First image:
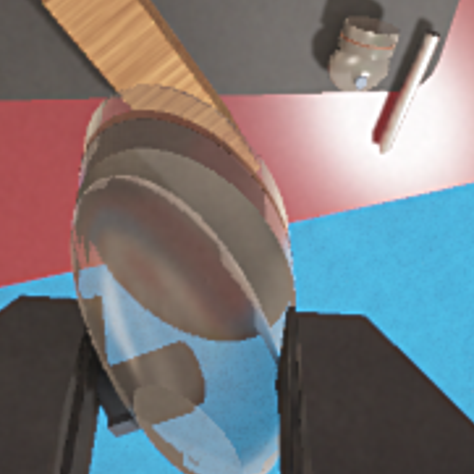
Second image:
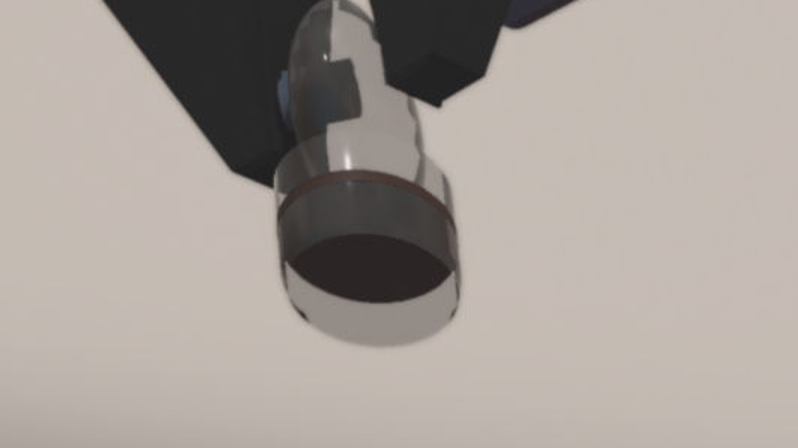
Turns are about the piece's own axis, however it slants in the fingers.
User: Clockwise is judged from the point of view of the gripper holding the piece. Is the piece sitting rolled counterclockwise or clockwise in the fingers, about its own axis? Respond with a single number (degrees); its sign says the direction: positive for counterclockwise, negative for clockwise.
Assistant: +29
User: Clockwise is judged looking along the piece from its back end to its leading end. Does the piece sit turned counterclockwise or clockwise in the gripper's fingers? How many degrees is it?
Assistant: 29° counterclockwise
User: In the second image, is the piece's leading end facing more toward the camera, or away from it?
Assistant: Toward
